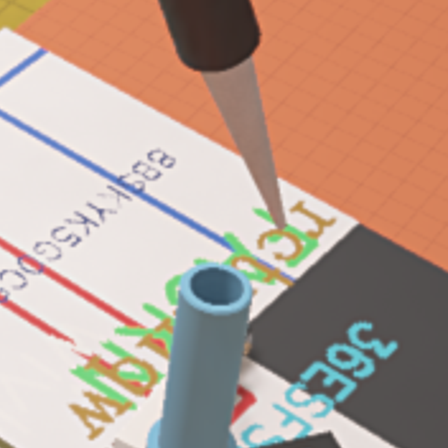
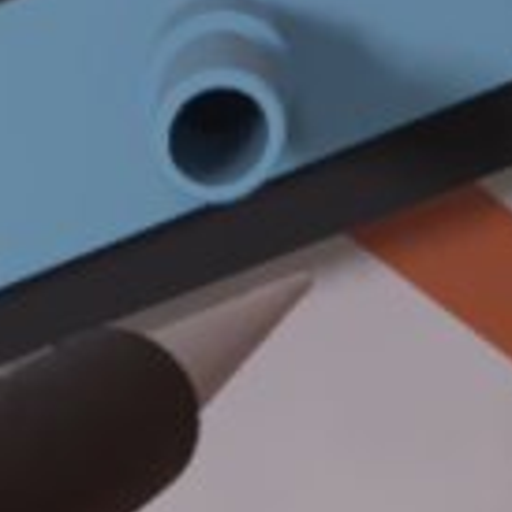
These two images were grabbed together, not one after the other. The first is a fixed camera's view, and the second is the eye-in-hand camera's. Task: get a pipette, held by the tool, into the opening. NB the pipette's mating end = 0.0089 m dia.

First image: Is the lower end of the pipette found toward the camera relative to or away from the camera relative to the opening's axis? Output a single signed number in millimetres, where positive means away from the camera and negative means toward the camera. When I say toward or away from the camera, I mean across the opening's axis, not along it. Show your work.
Tip at (281, 226), opening at (216, 286)
Gap along the axis ≈ 23.8 mm
Pushed straight in, it lands at (263, 328)
Its miss has a component of 32.9 px toward the camera
Scale that way ≈ 4.14 px/mm
Offset = 32.9 / 4.14 = 7.9 mm
Answer: -7.9

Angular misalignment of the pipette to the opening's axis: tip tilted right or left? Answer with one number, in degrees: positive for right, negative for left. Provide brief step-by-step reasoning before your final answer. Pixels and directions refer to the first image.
Tip at (281, 226)
30 mm back along its center line: (236, 94)
If it were straight, that would be at (306, 83)
The difference has a component of 67.6 px left
At about 6.68 px/mm, that's 67.6 / 6.68 = 10.1 mm
Its rear end leans asin(10.1 / 30) = 20° that way, so its tip points right
Answer: 20

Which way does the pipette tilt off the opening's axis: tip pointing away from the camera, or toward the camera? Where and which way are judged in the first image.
Away
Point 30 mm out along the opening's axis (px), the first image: (236, 156)
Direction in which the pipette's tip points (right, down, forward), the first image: [0.37, 0.73, 0.58]
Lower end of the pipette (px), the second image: (303, 282)
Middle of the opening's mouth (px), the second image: (217, 137)
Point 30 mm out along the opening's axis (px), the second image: (219, 186)
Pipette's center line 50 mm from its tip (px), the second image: (59, 454)
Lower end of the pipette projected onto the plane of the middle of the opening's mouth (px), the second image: (293, 233)
